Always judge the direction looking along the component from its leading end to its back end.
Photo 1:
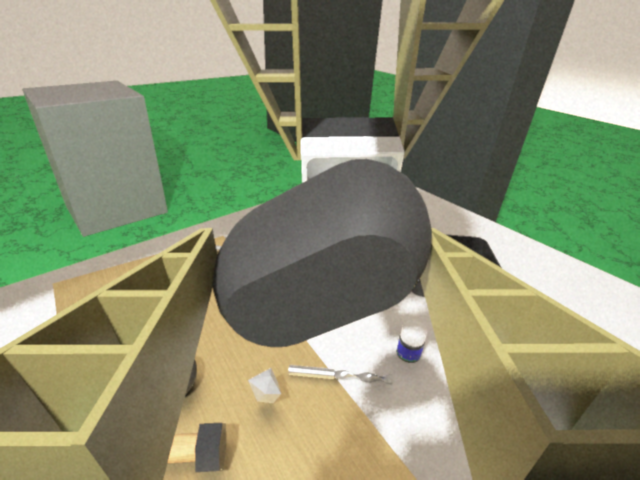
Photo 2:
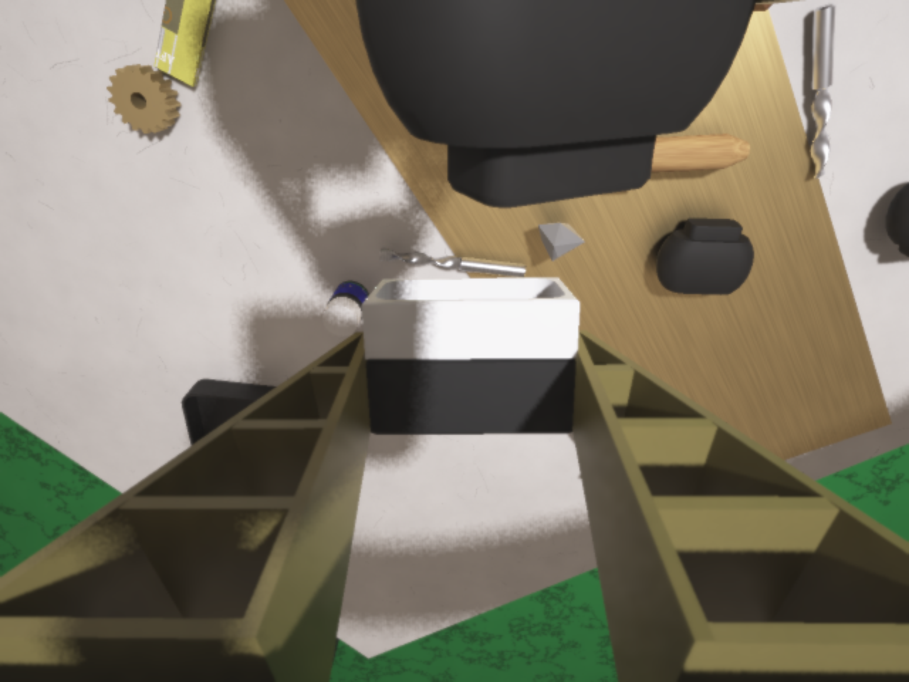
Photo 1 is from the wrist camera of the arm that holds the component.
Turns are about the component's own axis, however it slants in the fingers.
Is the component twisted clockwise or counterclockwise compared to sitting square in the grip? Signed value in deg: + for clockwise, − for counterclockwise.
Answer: 30
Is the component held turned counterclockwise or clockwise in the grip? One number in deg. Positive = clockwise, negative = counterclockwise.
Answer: 30
